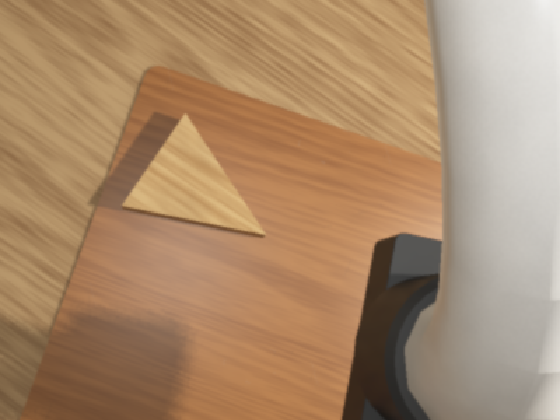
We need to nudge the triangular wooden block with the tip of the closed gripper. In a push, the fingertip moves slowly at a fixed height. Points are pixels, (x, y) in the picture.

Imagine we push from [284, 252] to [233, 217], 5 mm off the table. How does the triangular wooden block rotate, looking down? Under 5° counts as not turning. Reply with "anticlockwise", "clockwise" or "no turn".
no turn

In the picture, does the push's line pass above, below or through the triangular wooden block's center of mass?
Through it

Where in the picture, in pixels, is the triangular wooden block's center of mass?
[190, 186]

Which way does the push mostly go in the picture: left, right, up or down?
left
